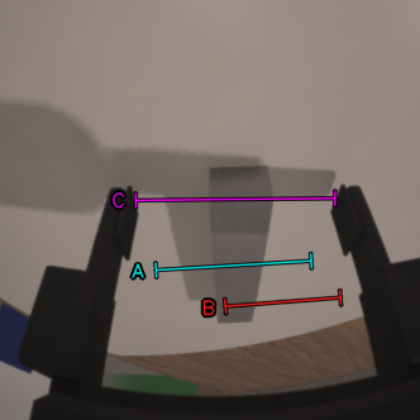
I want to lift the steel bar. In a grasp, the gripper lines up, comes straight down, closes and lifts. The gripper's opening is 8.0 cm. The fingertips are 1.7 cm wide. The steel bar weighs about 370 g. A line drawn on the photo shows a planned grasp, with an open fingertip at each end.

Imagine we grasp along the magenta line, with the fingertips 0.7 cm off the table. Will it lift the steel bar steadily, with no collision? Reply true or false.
true
